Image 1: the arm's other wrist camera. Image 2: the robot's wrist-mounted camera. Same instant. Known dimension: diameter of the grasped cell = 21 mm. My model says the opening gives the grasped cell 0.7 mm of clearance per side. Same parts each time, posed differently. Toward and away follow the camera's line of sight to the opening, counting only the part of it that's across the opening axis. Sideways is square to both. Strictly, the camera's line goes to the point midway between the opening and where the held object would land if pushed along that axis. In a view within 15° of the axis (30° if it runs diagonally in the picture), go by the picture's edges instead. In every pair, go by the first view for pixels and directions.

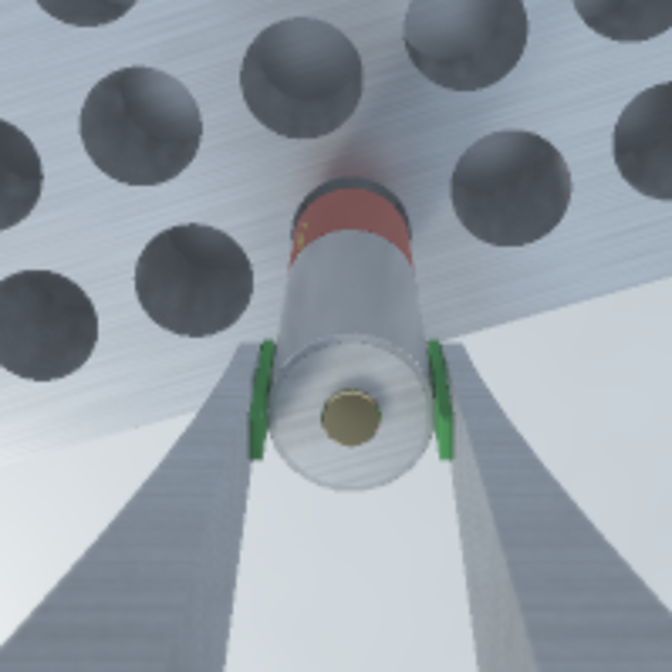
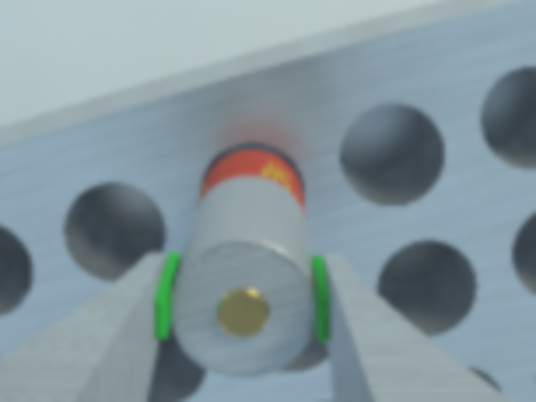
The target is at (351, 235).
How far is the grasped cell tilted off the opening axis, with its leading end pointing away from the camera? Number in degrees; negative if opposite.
0

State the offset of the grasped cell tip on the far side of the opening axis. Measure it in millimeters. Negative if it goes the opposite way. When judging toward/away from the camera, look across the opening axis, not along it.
0.0

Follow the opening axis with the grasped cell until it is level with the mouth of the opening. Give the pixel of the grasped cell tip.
(351, 235)

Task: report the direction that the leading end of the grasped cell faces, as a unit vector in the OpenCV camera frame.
[0.00, -0.20, 0.98]

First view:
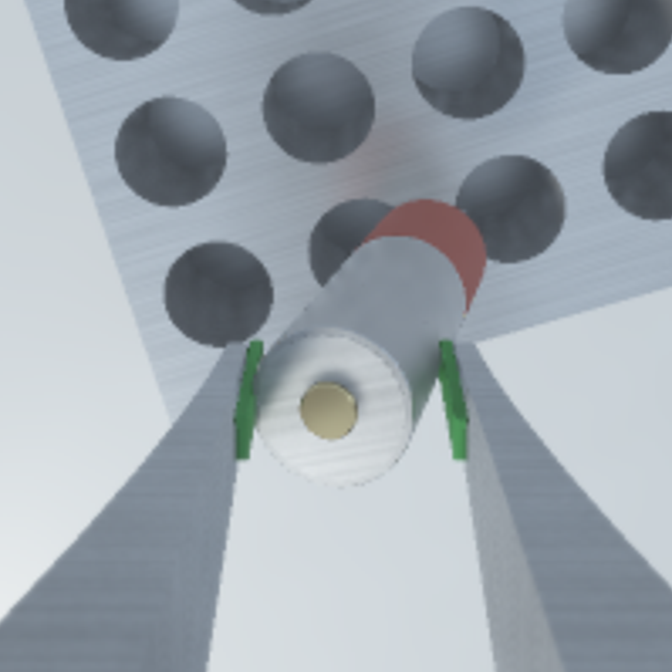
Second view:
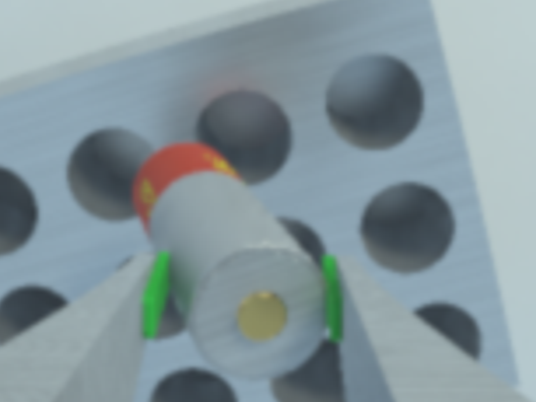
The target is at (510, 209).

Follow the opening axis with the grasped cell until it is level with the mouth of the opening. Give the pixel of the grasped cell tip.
(420, 222)

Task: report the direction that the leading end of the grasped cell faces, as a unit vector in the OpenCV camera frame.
[0.24, -0.16, 0.96]

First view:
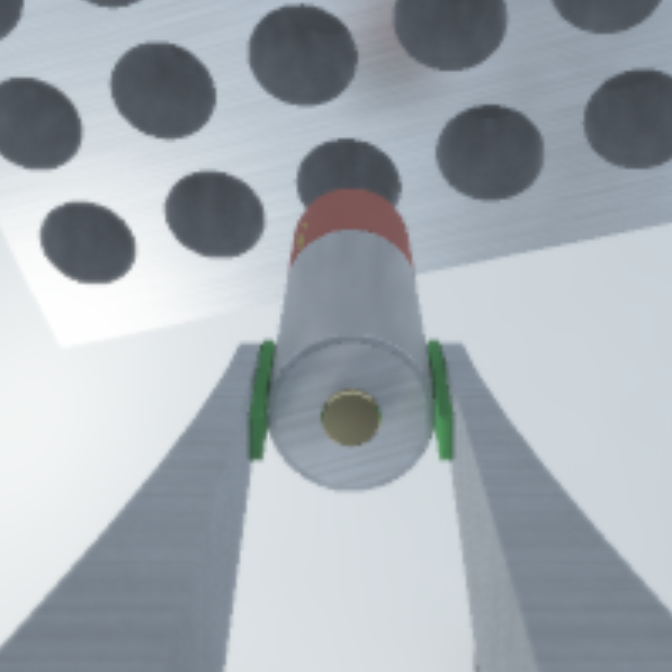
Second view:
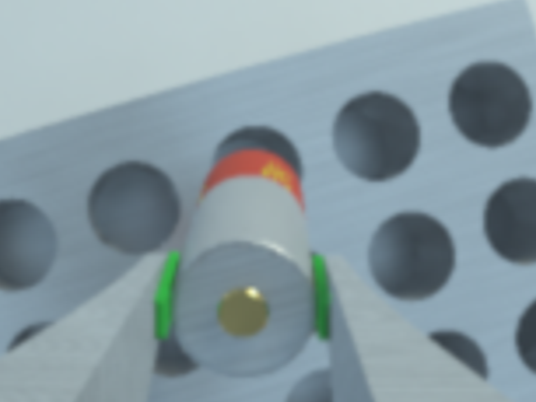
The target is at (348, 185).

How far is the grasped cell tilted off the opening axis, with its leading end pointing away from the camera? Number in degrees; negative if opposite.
16

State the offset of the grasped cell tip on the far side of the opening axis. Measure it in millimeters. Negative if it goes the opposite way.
-8.8

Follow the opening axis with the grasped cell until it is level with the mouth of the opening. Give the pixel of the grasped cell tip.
(369, 152)

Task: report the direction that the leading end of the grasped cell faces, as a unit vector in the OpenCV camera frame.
[0.00, -0.20, 0.98]
